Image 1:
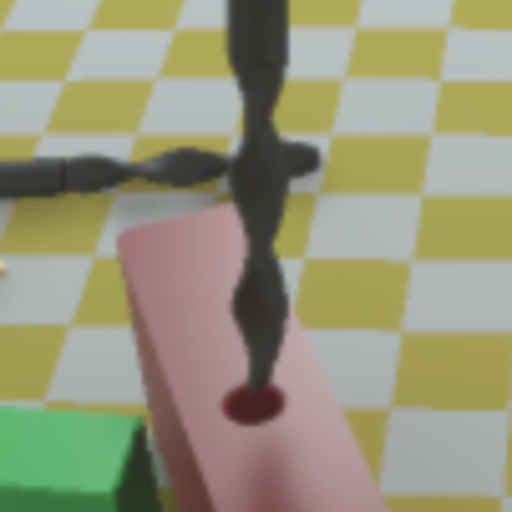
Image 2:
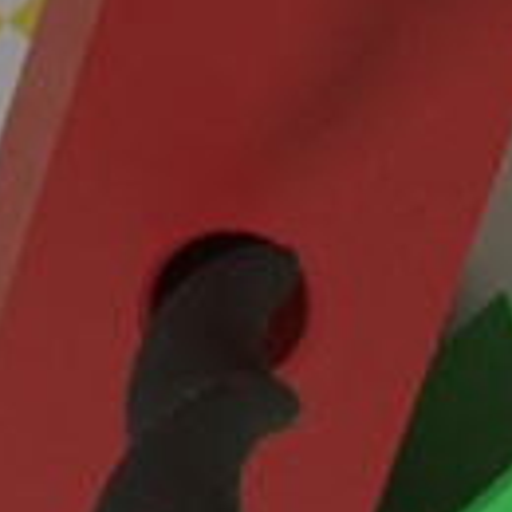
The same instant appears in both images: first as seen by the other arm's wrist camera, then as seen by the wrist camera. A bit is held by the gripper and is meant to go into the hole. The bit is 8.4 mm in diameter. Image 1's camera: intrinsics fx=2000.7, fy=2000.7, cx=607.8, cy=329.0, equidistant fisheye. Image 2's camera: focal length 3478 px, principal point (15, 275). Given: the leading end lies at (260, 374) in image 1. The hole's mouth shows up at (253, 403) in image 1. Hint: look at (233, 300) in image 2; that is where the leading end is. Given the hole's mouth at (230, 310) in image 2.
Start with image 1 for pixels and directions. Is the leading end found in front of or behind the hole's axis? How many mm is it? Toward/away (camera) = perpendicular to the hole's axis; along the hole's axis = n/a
in front, 3 mm
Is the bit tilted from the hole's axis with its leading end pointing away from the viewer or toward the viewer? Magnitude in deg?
toward, 3°
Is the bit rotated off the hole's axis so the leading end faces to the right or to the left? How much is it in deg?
left, 6°
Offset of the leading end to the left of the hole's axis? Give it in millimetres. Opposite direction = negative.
-2
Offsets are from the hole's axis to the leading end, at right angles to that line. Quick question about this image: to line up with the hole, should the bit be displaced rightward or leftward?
It should be displaced leftward.
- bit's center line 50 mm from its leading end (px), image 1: (257, 78)
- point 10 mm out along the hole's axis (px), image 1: (246, 353)
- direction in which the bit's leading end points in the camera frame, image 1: [-0.09, 0.80, 0.59]
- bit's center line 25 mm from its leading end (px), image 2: (200, 468)
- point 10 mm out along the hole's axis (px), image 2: (239, 370)
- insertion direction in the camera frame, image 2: [0.01, -0.30, 0.95]
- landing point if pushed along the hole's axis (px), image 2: (226, 256)
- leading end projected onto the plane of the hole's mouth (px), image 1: (266, 413)
